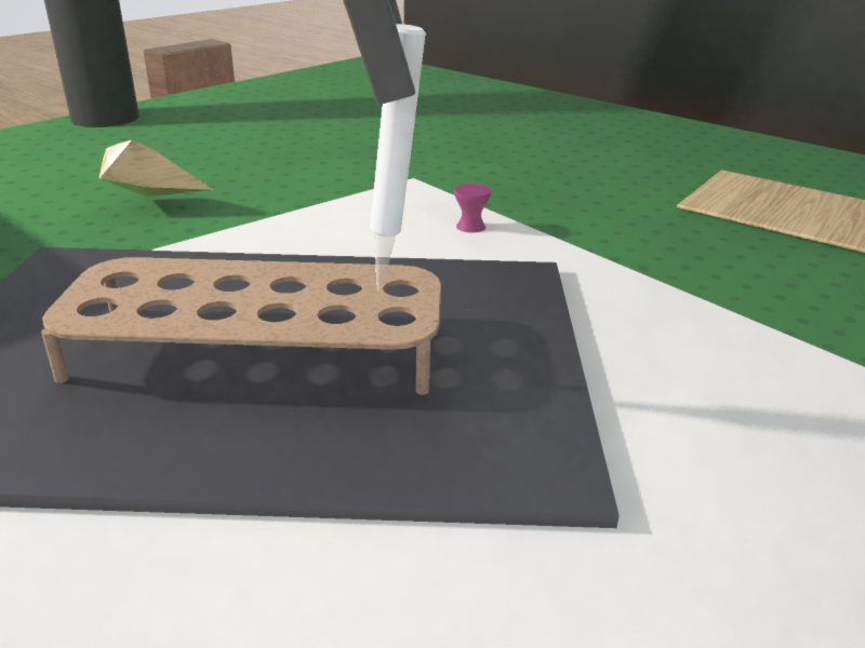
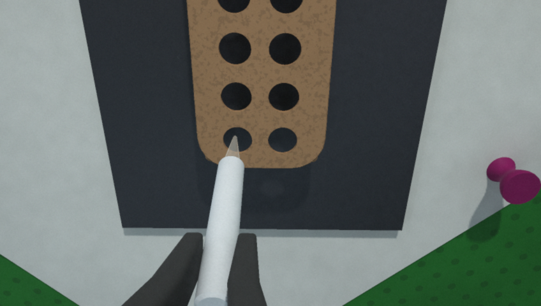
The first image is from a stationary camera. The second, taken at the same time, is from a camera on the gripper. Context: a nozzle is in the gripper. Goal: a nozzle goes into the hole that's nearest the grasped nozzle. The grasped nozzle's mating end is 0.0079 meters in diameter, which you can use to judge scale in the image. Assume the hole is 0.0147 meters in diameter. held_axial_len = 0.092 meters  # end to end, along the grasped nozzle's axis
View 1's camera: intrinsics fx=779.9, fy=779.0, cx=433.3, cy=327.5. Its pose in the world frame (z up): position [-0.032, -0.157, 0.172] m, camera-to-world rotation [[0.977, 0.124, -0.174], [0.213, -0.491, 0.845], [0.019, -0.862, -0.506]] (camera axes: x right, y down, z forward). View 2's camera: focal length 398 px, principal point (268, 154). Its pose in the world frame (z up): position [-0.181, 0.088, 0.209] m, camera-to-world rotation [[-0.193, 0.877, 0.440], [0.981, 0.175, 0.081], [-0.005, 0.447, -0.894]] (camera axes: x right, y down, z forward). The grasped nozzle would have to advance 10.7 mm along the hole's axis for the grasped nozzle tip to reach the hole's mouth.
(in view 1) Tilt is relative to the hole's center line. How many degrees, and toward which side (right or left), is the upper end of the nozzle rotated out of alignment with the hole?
7° to the right
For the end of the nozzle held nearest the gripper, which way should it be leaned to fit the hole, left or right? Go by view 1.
left
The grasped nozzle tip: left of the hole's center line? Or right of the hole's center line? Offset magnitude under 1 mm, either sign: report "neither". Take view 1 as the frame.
left
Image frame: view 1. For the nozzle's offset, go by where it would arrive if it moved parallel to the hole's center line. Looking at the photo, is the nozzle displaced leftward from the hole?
Yes
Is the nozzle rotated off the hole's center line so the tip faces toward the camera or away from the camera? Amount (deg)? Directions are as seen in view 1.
0°
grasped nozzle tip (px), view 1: (378, 290)
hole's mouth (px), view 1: (397, 316)
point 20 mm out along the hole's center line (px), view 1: (397, 267)
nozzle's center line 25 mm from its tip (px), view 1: (385, 227)
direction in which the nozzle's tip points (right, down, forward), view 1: [-0.13, 0.86, 0.50]
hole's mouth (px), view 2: (237, 140)
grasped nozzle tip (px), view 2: (235, 137)
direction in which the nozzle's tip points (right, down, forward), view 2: [0.00, -0.55, 0.84]
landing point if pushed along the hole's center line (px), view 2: (236, 128)
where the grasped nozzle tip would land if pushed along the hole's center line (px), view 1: (379, 315)
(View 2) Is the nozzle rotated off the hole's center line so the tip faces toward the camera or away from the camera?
toward
